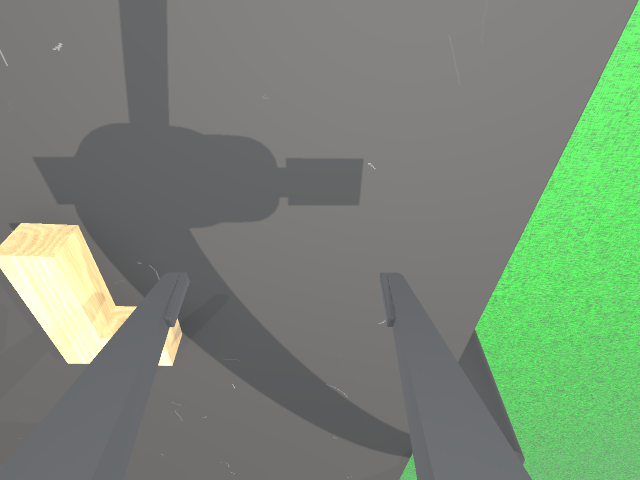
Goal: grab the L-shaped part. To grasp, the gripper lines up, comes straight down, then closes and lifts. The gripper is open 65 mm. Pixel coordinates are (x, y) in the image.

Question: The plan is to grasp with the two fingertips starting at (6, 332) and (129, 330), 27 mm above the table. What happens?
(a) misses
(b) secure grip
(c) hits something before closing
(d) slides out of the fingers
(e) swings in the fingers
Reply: a
